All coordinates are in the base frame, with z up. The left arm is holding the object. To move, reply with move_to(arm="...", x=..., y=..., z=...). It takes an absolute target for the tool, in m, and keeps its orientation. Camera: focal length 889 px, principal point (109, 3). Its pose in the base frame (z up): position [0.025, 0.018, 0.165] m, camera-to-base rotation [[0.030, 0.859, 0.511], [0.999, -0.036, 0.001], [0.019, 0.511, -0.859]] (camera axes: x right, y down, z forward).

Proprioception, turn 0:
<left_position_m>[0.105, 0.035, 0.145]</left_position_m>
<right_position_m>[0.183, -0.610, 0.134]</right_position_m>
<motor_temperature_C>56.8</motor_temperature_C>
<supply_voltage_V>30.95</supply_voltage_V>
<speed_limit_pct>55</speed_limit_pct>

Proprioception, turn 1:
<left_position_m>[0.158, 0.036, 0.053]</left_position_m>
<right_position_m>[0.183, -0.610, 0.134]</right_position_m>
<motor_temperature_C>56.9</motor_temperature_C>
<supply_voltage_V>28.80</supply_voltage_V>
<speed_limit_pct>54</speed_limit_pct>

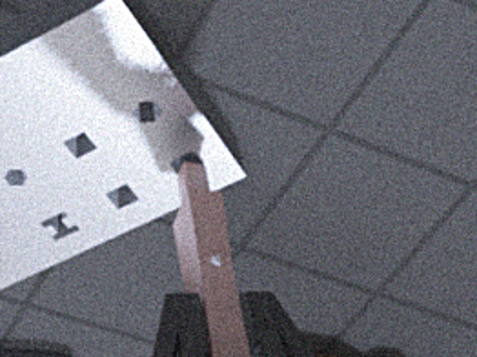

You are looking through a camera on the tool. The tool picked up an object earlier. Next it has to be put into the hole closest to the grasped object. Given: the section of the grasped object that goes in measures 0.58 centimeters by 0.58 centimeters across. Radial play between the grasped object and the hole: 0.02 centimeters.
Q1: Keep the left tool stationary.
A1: move_to(arm="left", x=0.158, y=0.036, z=0.053)

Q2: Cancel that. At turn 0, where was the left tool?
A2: [0.105, 0.035, 0.145]

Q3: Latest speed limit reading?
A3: 54%
